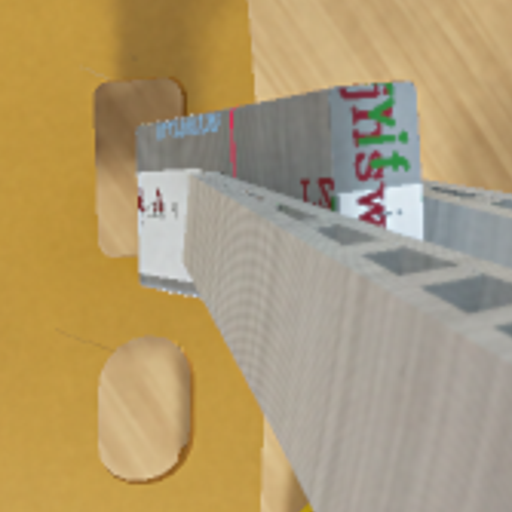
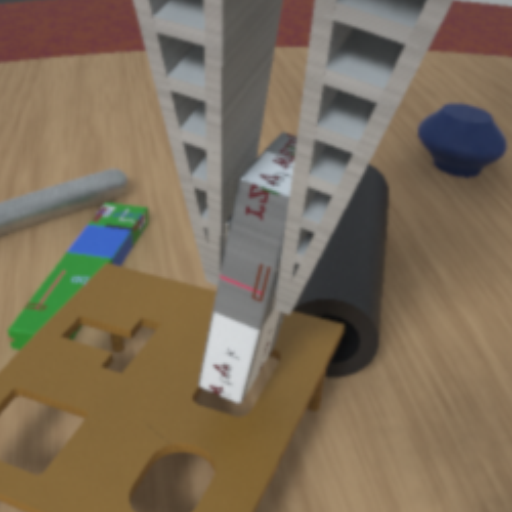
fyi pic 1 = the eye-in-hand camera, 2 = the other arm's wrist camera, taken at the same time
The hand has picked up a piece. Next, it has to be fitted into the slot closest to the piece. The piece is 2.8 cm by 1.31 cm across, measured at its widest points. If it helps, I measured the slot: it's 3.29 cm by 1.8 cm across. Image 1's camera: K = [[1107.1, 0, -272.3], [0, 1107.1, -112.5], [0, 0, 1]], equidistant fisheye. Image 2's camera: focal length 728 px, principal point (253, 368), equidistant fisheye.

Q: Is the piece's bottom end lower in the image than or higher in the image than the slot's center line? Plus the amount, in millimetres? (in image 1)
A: lower, 7.1 mm
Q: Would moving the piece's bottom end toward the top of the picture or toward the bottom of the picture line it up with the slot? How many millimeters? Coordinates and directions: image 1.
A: up, 7.1 mm
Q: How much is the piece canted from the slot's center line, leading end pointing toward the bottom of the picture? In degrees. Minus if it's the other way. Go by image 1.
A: -1
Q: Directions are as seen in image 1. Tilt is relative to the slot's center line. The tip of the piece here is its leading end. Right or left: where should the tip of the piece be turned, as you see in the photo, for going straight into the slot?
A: right
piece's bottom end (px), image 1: (172, 203)
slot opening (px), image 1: (143, 166)
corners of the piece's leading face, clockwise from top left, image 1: (134, 125), (203, 121), (208, 280), (139, 287)
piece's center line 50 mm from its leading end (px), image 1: (315, 202)
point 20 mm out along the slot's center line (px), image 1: (168, 162)
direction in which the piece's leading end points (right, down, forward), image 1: [0.00, 0.27, 0.96]
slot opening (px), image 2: (238, 375)
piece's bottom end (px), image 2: (238, 363)
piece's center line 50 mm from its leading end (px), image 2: (274, 219)
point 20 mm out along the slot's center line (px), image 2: (240, 323)
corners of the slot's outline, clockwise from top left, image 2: (231, 337), (284, 351), (245, 419), (188, 401)
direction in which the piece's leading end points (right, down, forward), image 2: [-0.18, 0.68, 0.70]
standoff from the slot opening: 11.5 mm
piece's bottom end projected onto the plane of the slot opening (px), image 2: (237, 392)
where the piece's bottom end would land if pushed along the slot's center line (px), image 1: (158, 204)
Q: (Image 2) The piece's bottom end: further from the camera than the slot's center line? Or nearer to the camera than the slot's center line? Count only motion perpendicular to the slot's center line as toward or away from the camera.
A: nearer
